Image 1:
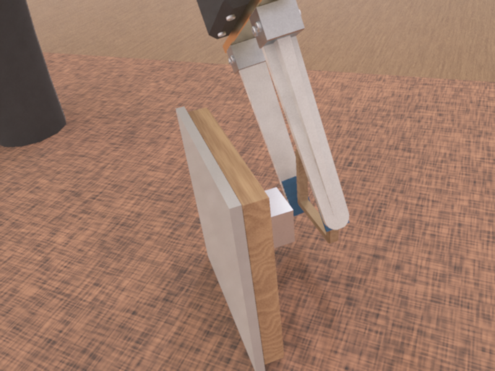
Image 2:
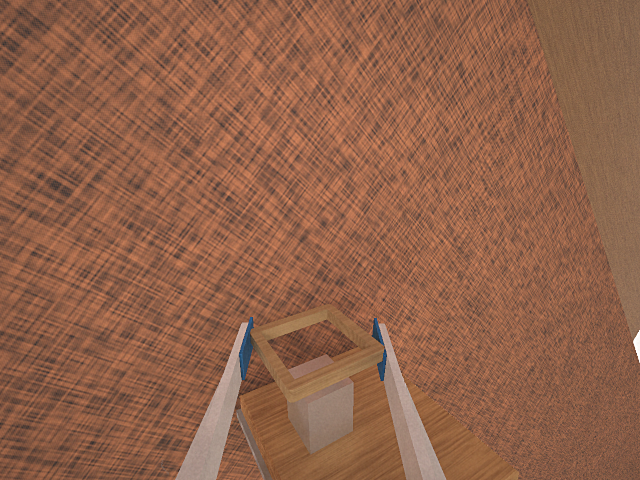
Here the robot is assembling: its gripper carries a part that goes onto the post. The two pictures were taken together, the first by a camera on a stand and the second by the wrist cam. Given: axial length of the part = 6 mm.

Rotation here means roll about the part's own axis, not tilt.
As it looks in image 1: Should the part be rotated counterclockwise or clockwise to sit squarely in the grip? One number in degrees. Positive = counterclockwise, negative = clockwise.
+29.6
